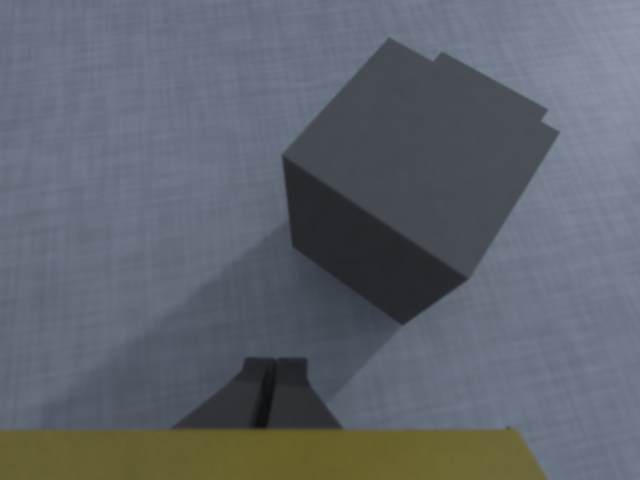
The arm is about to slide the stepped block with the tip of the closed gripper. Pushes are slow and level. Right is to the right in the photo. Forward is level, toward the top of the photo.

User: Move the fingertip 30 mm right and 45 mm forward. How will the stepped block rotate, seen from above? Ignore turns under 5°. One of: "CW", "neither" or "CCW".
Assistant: neither
